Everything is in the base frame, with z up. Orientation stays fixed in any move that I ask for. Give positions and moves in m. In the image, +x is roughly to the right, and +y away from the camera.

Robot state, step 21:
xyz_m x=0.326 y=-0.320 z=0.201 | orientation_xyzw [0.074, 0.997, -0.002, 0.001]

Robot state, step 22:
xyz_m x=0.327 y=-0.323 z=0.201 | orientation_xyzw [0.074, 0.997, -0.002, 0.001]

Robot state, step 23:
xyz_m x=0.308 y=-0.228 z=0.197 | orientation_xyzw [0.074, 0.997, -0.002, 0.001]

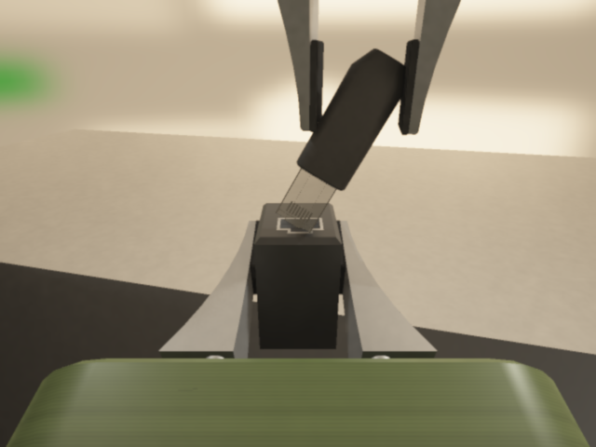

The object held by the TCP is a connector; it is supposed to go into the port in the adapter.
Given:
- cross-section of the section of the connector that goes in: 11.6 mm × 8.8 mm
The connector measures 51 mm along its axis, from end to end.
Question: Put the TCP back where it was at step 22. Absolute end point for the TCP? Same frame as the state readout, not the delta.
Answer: x=0.327 y=-0.323 z=0.201

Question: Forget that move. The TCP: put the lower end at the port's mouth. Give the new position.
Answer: x=0.310 y=-0.223 z=0.194

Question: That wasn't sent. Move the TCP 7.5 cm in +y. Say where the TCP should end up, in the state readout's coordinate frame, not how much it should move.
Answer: x=0.308 y=-0.153 z=0.197
